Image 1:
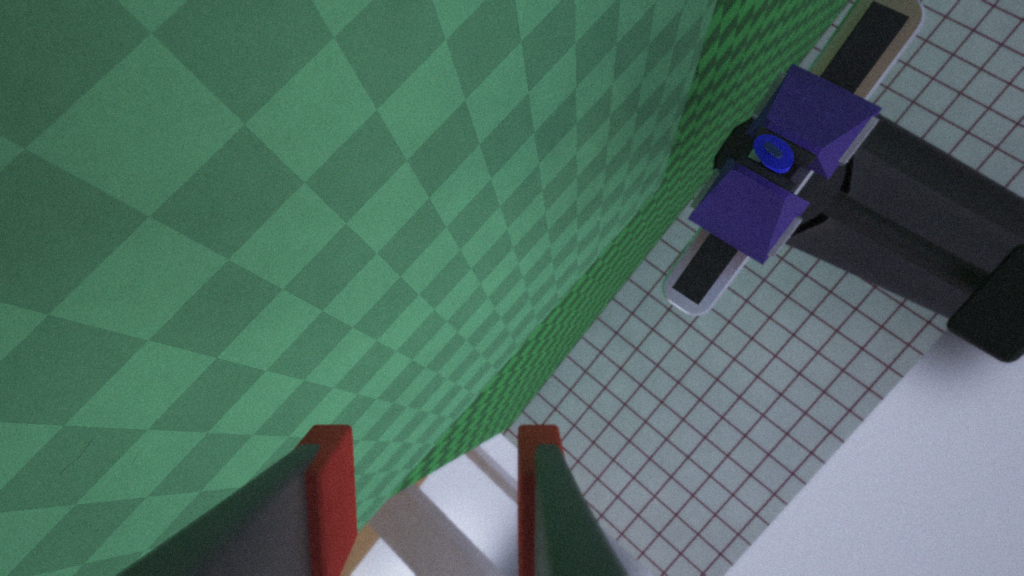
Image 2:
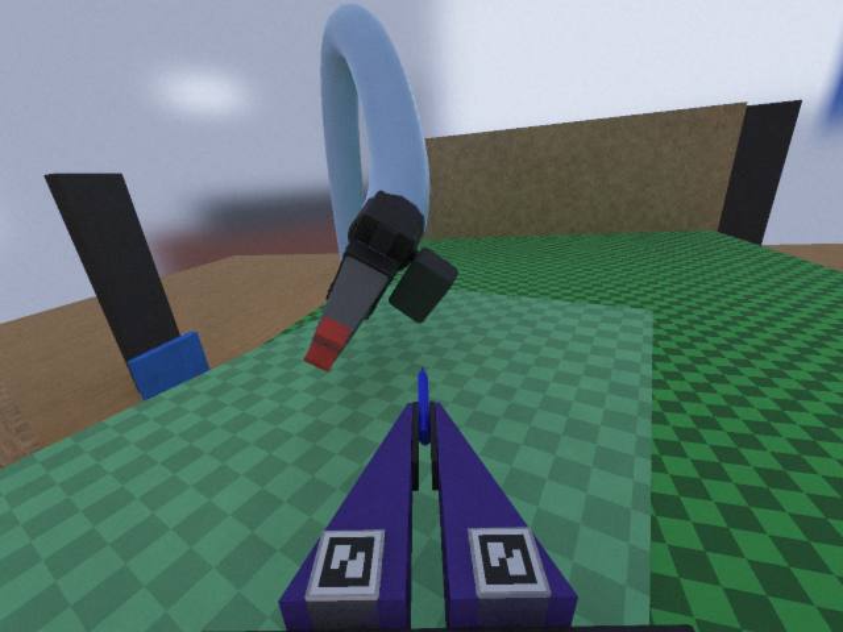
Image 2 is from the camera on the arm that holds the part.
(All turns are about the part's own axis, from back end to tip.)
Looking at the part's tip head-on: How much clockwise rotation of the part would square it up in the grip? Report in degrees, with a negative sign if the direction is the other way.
-8.4
